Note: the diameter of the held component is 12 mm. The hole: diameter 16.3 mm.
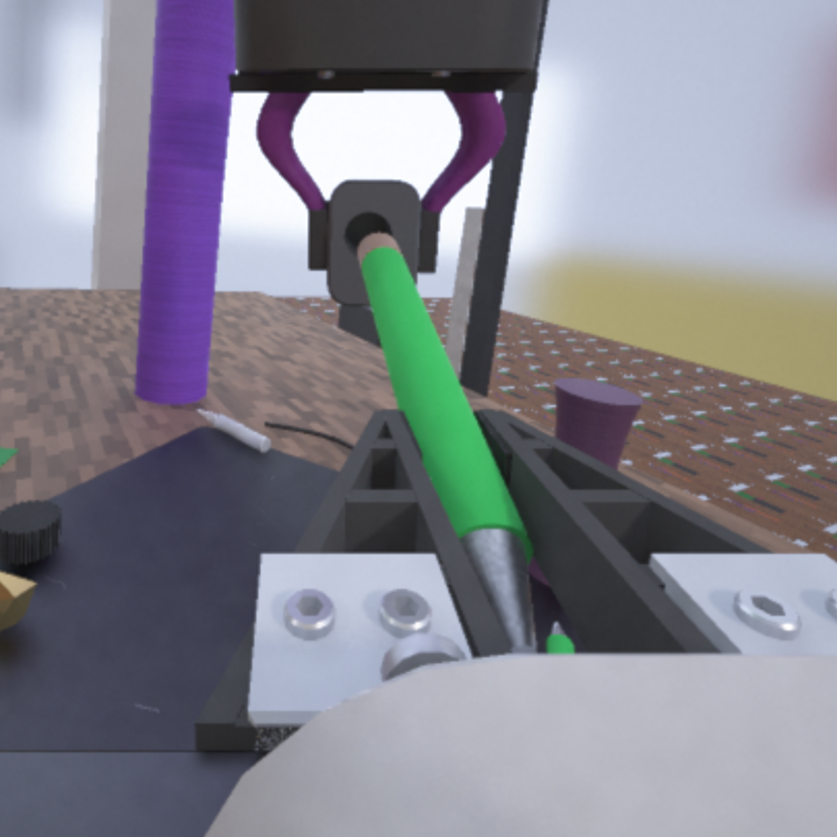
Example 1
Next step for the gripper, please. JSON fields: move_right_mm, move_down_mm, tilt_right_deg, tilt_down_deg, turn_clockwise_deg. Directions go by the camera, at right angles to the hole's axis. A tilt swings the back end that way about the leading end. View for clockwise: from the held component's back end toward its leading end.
{"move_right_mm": -1.8, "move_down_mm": -1.5, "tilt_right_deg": -5, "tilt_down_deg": -14, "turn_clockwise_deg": 0}
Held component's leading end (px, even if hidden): (377, 250)
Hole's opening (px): (368, 235)
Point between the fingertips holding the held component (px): (437, 433)
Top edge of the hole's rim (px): (368, 211)
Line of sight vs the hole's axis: 7°
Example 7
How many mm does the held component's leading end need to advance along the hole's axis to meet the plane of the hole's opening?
Hard to tell from nearly end-on: about 16 to 36 mm. A side view would help.
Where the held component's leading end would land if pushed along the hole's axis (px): (373, 240)
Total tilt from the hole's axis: 15°
